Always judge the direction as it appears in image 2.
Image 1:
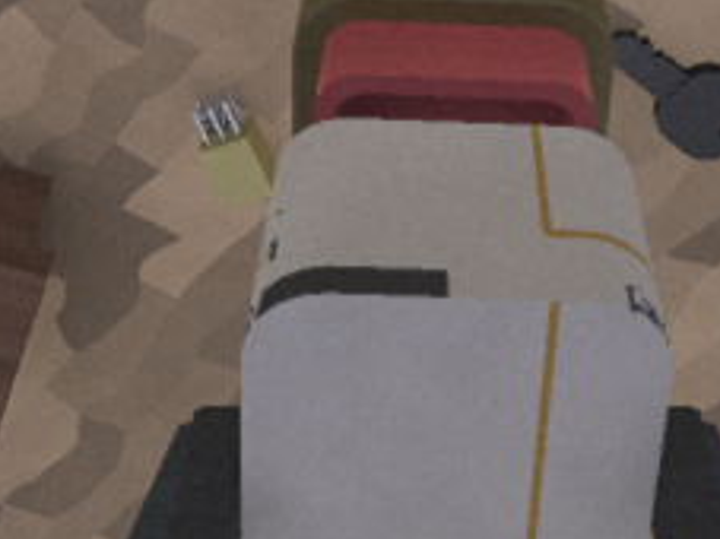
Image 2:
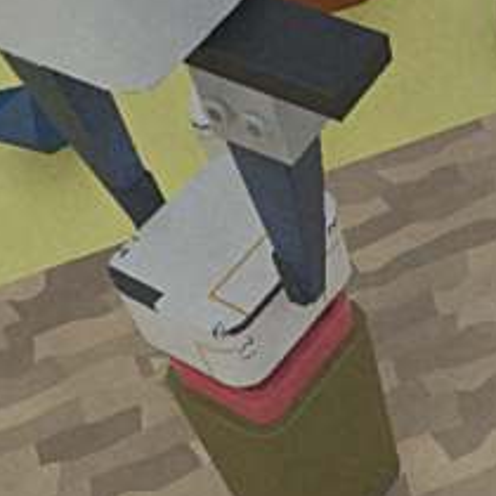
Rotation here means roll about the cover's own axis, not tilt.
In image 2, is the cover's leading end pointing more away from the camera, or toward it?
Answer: away

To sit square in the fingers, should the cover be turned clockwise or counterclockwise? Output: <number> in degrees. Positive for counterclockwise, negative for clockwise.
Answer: 3
